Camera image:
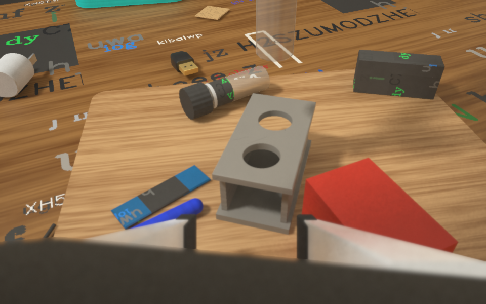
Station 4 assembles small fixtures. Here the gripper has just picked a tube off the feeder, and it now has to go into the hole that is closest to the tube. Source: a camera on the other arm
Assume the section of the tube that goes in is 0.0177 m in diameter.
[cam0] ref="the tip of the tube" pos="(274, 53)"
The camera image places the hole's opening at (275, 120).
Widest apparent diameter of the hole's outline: 34 px
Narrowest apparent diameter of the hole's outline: 20 px
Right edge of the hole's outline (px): (292, 120)
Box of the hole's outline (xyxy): [258, 110, 292, 130]
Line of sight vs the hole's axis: 54 deg
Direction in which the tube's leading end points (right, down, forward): [0.02, 0.77, 0.64]
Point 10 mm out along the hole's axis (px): (275, 104)
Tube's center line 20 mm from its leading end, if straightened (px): (276, 12)
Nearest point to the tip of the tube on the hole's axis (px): (278, 53)
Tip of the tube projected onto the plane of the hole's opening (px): (272, 120)
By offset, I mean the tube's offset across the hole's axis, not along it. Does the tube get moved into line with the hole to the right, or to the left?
right
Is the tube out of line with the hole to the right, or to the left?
left
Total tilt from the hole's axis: 0 deg
